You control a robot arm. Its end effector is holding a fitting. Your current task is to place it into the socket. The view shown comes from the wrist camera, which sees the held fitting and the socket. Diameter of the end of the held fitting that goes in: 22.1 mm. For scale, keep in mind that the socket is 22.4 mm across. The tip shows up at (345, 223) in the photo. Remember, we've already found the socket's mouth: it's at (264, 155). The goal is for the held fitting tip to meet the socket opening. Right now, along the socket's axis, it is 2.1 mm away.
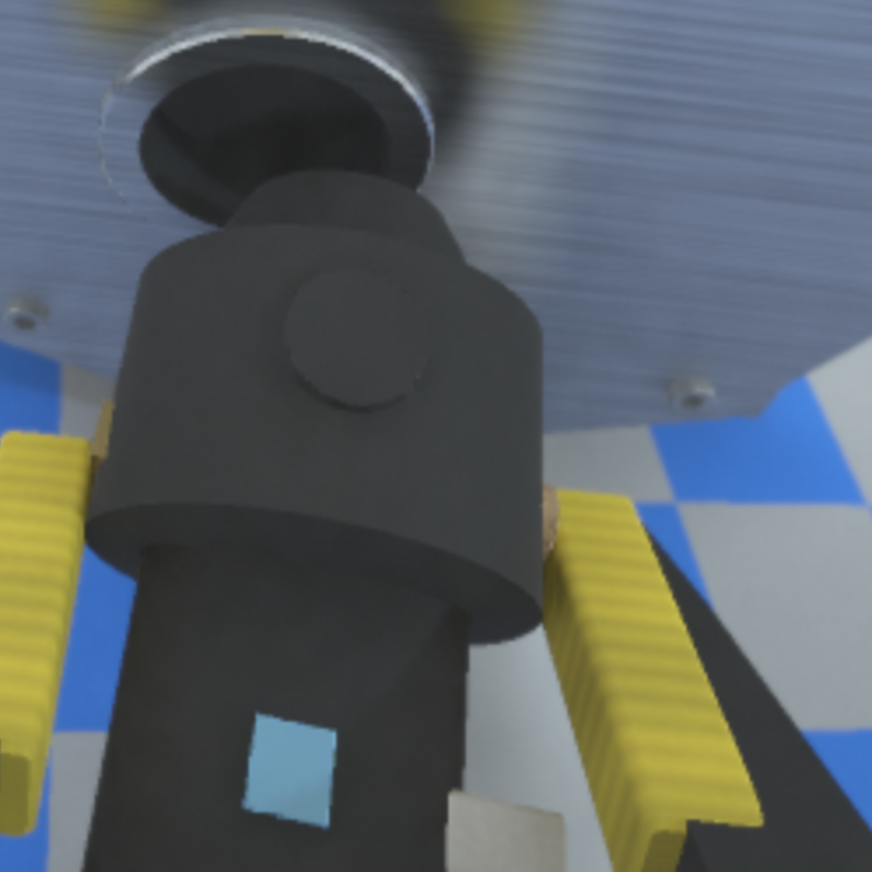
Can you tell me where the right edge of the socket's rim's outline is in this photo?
(391, 153)
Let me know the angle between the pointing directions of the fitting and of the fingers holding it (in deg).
34
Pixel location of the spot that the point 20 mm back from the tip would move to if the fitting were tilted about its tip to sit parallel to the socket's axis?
(356, 424)
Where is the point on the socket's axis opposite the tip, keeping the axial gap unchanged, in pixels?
(263, 173)
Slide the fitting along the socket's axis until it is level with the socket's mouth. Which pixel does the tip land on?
(344, 205)
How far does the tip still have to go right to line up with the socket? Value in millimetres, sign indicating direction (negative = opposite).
-7.1
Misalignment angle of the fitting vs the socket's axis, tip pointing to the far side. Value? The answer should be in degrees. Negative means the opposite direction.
-10
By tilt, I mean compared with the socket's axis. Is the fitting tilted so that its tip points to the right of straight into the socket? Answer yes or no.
yes
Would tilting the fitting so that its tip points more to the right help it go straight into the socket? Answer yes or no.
no
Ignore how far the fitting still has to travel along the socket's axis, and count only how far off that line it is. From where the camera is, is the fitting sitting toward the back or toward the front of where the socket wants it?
back
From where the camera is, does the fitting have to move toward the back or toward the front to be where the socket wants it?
front
